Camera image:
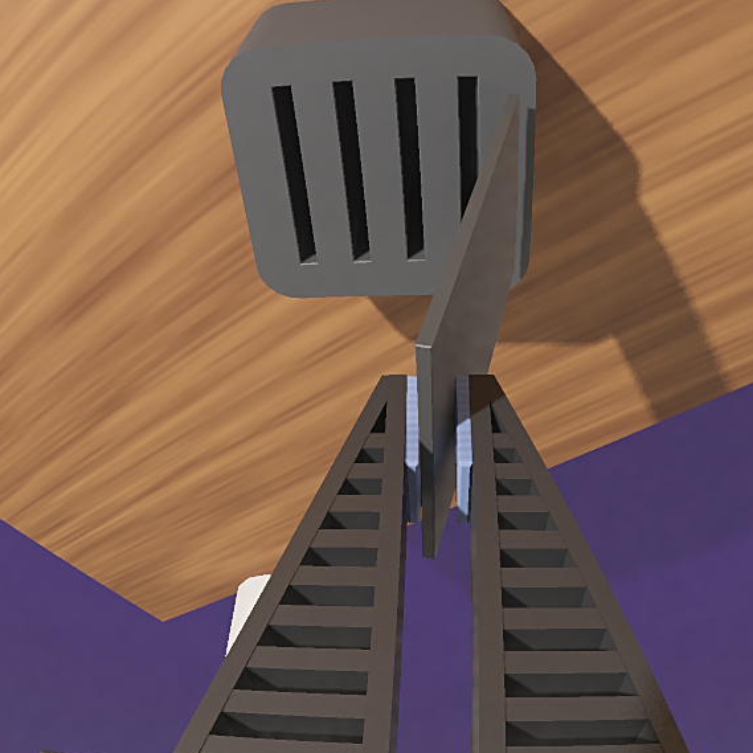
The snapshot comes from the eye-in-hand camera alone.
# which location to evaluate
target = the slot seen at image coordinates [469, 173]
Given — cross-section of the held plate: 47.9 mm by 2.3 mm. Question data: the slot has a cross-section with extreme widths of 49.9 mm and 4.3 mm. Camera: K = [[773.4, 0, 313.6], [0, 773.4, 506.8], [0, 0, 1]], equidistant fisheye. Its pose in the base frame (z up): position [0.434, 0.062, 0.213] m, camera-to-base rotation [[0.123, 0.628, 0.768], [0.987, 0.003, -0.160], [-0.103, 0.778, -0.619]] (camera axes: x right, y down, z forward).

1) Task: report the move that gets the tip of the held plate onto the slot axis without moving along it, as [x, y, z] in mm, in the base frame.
[-1.0, -9.9, 0.0]

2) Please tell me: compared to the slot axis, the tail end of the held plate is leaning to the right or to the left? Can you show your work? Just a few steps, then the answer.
Tip at (513, 186)
50 mm back along its center line: (476, 309)
If it were straight, that would be at (538, 311)
The difference has a component of 61.3 px to the left
At about 5.35 px/mm, that's 61.3 / 5.35 = 11.5 mm
Its tail end leans asin(11.5 / 50) = 13° that way, so its tip points to the right
Answer: Left

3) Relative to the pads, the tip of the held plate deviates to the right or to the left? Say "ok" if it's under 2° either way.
Right

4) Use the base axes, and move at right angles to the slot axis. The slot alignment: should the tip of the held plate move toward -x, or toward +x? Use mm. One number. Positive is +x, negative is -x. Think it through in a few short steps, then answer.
Move to the right ≈ -9.6 mm, along [-0.16, 0.99, 0.00]
Move away from the viewer ≈ -2.6 mm, along [0.99, 0.16, 0.00]
x: -9.6 × -0.16 + -2.6 × 0.99 = -1.0 mm
Answer: -1.0

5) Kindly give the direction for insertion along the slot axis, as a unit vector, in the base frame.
[0.00, 0.00, -1.00]

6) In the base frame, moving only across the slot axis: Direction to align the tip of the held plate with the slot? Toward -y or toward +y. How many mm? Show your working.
Move to the right ≈ -9.6 mm, along [-0.16, 0.99, 0.00]
Move away from the viewer ≈ -2.6 mm, along [0.99, 0.16, 0.00]
y: -9.6 × 0.99 + -2.6 × 0.16 = -9.9 mm
Answer: 9.9 mm -y

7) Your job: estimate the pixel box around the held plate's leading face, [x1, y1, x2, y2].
[505, 92, 519, 269]

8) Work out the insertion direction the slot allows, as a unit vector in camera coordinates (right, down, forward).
[0.10, -0.78, 0.62]

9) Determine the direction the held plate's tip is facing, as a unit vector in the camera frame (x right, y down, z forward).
[0.33, -0.76, 0.56]

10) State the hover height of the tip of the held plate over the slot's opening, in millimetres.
4.8

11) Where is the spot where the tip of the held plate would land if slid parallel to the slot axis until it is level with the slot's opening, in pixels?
(511, 177)
